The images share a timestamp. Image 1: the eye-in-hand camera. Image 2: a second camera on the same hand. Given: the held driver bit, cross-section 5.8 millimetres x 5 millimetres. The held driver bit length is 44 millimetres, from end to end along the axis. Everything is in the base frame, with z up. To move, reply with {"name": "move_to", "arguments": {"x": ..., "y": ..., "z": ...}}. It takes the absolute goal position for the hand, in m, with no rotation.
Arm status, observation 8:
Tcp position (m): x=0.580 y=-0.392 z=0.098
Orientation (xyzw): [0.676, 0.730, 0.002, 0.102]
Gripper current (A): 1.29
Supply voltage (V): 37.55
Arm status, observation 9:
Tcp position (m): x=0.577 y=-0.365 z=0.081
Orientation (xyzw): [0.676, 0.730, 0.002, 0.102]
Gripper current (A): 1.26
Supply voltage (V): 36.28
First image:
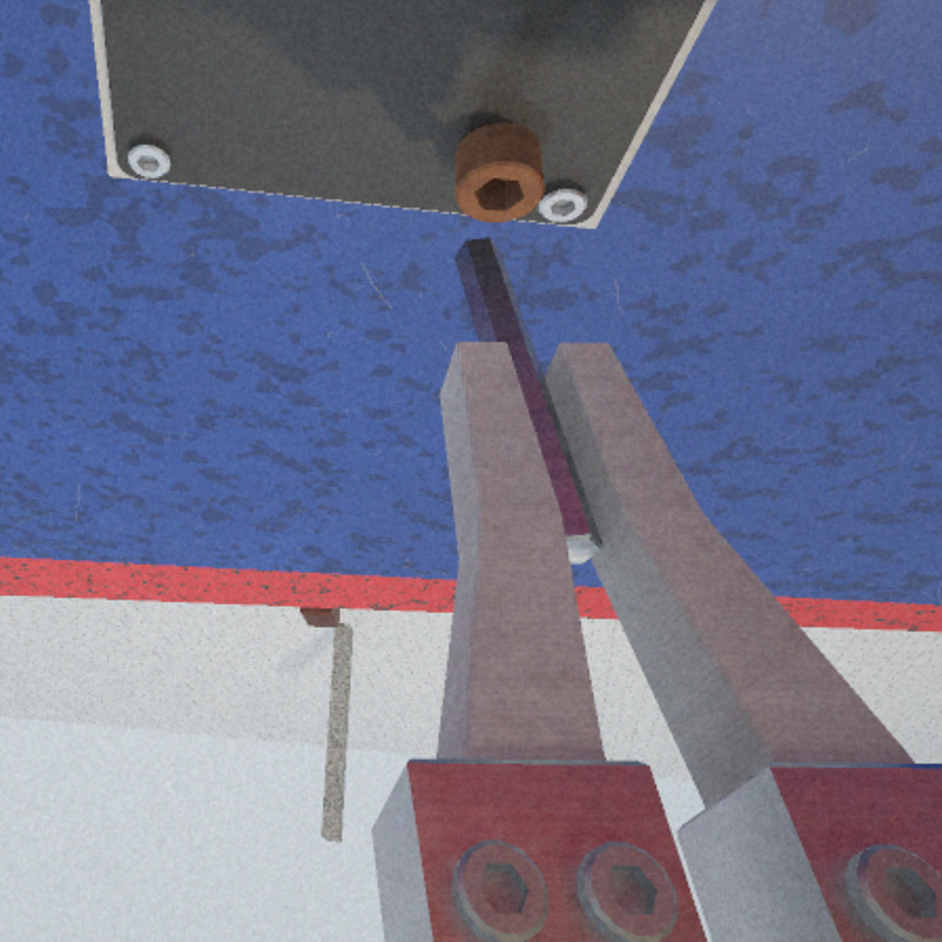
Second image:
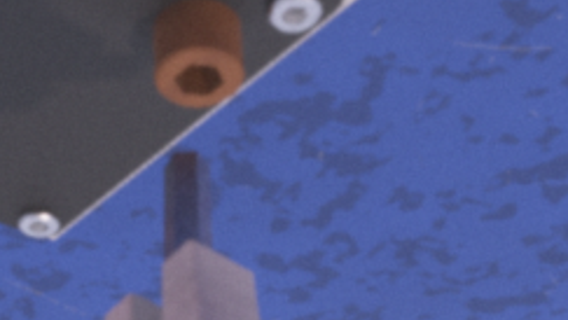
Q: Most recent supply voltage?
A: 36.28 V
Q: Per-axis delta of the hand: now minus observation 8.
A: x=-0.003 y=0.027 z=-0.017
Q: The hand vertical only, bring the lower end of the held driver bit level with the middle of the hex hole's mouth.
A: {"name": "move_to", "arguments": {"x": 0.577, "y": -0.365, "z": 0.070}}
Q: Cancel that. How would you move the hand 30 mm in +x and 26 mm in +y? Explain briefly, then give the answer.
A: Now at x=0.577 y=-0.365 z=0.081
Move by x=0.030 y=0.026 z=0.000
x: 0.577 + 0.030 = 0.607
y: -0.365 + 0.026 = -0.339
z: 0.081 + 0.000 = 0.081
So: {"name": "move_to", "arguments": {"x": 0.607, "y": -0.339, "z": 0.081}}
